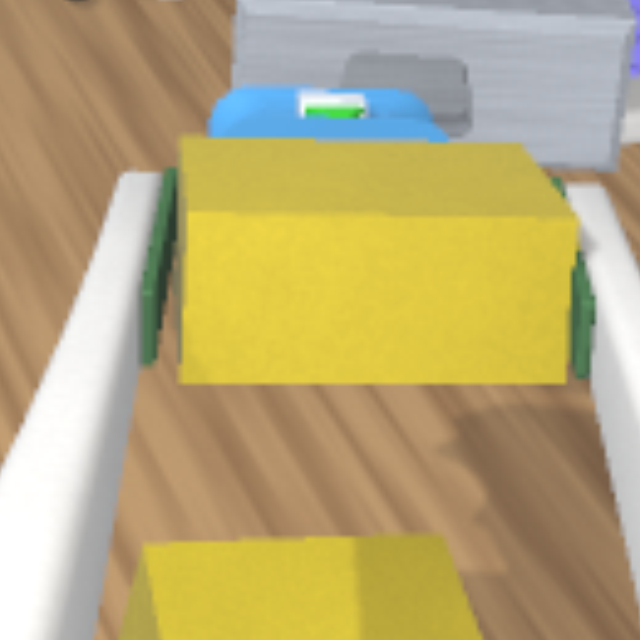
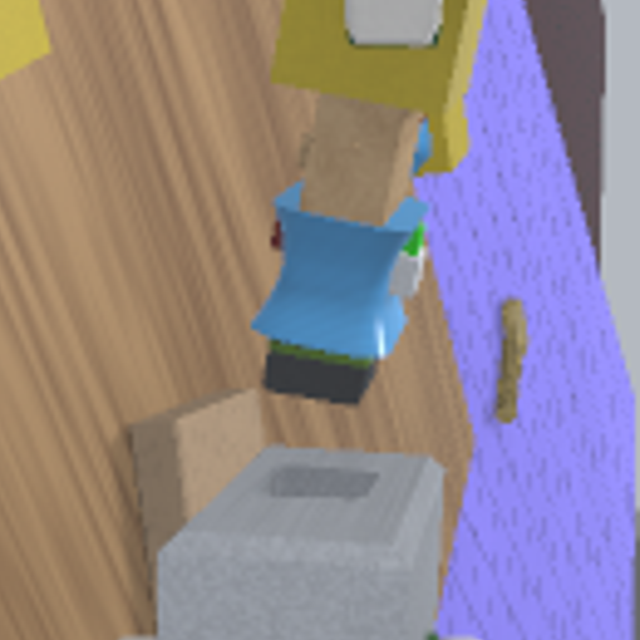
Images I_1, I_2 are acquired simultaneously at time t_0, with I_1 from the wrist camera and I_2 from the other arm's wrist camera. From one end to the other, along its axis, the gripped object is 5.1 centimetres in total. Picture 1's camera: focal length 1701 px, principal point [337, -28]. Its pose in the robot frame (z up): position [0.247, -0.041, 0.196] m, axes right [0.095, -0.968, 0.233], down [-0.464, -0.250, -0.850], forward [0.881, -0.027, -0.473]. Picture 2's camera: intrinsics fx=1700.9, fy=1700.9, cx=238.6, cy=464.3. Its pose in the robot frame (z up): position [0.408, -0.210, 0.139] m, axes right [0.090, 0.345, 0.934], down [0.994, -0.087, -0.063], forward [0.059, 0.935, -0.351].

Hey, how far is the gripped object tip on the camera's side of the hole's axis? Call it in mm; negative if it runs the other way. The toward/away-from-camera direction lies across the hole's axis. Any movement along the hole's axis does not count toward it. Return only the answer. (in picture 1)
-0.4
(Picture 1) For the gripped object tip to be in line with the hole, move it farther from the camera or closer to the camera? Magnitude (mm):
Closer, 0.4 mm
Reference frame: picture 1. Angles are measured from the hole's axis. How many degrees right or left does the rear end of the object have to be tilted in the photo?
7° left.
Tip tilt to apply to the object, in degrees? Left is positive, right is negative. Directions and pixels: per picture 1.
-7°
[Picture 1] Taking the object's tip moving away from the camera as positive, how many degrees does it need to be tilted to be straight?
-9°
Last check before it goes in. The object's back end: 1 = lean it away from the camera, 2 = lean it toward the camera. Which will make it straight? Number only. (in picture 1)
1
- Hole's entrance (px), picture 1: [404, 95]
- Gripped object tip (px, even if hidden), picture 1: [315, 130]
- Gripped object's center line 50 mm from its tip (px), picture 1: [378, 294]
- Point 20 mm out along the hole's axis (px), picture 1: [411, 170]
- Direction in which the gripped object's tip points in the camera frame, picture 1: [-0.12, -0.19, 0.97]
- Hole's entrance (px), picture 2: [318, 481]
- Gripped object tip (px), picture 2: [319, 382]
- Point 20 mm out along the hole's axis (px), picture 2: [327, 268]
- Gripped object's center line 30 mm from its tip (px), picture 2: [379, 78]
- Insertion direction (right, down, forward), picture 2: [-0.03, 0.98, 0.17]
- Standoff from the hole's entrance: 8.1 mm
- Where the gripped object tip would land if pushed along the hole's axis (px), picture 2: [316, 462]
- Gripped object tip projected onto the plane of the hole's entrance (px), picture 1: [315, 101]
